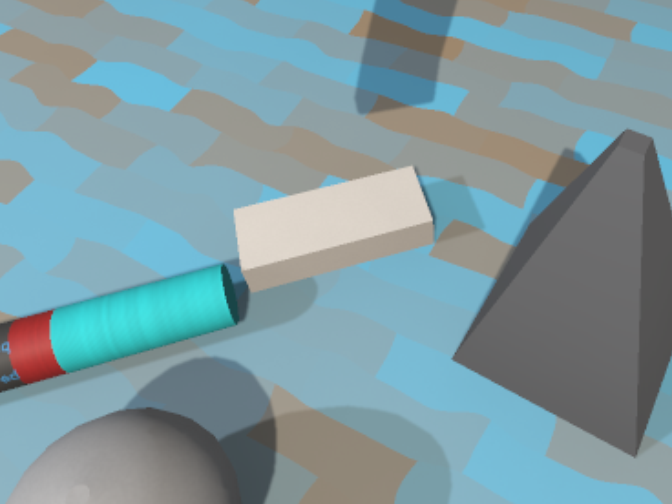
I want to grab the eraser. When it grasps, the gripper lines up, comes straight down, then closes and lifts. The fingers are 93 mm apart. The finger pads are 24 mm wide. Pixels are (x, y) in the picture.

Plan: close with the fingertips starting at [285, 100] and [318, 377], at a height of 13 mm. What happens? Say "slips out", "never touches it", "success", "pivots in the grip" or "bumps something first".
never touches it
